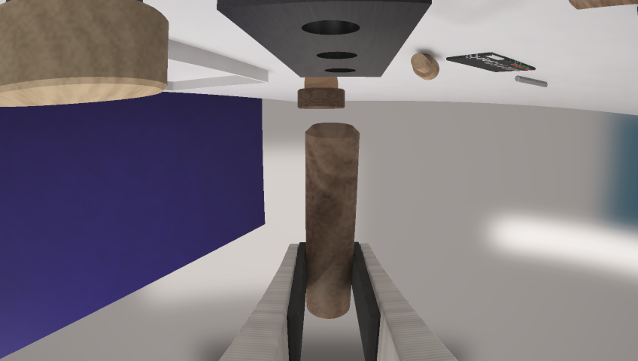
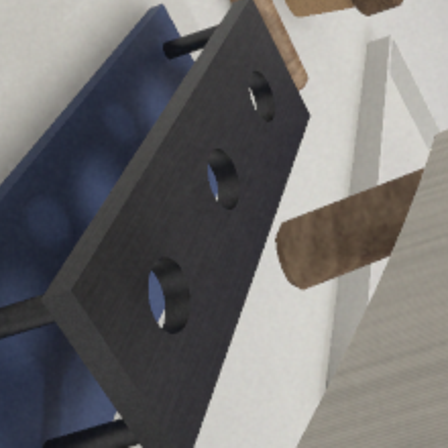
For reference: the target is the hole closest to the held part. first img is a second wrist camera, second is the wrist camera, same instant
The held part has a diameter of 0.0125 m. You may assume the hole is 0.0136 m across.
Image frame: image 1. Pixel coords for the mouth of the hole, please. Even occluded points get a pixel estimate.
(330, 28)

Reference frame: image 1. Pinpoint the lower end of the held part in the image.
(332, 126)

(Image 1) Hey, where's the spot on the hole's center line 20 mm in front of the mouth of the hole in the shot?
(331, 112)

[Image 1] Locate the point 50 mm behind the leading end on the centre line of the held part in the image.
(328, 301)

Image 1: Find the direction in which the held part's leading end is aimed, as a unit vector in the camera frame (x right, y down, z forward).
[0.01, -0.94, -0.34]

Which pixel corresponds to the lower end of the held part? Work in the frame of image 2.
(285, 258)

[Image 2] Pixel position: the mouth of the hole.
(170, 295)

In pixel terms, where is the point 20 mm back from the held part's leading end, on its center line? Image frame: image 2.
(391, 217)

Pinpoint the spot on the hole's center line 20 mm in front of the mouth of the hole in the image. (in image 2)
(270, 264)

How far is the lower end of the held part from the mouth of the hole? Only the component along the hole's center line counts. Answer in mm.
23.1 mm

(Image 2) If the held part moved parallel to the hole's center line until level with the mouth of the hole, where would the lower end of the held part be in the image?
(168, 294)

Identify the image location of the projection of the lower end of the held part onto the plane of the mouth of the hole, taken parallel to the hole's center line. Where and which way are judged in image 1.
(332, 27)

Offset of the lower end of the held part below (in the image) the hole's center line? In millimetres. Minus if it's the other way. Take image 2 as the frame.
-0.1

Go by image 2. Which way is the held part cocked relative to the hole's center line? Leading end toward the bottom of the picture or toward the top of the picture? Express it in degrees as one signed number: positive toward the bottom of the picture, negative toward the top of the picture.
4

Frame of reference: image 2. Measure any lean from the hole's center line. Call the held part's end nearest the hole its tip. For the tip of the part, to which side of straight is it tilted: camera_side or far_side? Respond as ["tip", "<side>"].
["tip", "camera_side"]

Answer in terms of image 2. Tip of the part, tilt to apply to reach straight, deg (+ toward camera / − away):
-9°
